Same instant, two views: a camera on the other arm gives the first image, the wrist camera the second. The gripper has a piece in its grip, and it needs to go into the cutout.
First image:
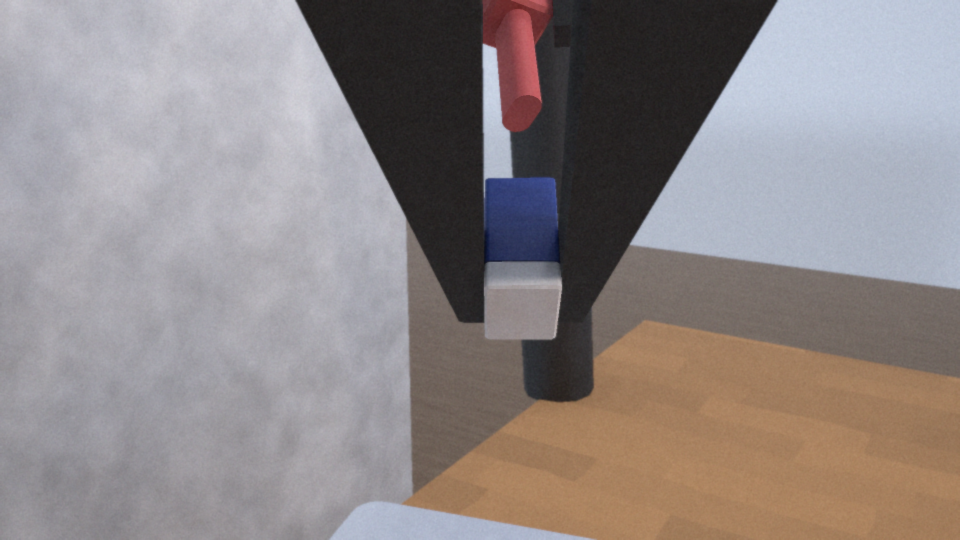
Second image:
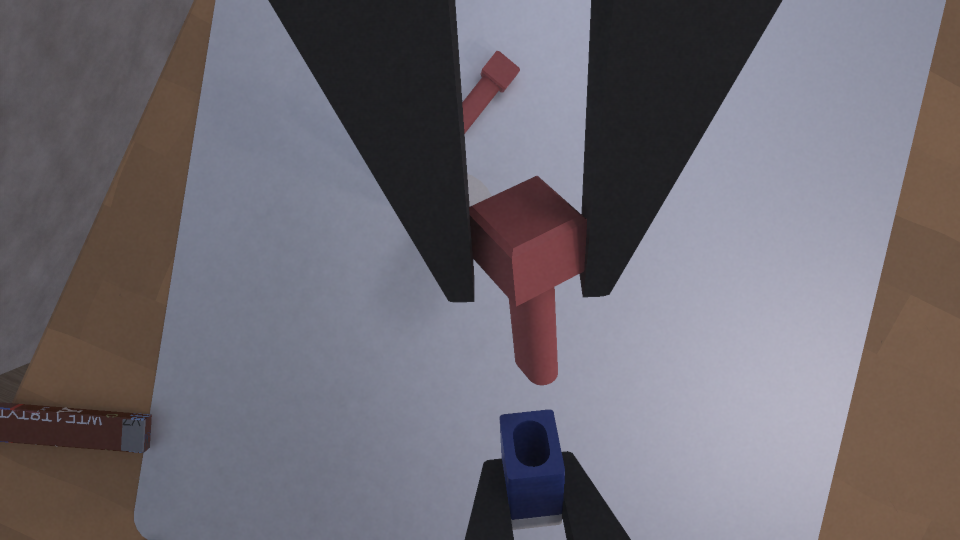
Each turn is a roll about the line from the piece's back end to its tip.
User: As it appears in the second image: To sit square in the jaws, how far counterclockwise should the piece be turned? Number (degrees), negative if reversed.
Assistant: -30
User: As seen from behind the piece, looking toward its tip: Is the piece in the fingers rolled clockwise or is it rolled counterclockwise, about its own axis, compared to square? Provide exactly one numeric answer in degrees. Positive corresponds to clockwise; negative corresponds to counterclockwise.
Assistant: -30
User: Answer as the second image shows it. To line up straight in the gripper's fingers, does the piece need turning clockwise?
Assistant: yes
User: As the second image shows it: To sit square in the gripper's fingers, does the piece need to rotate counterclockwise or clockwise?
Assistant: clockwise
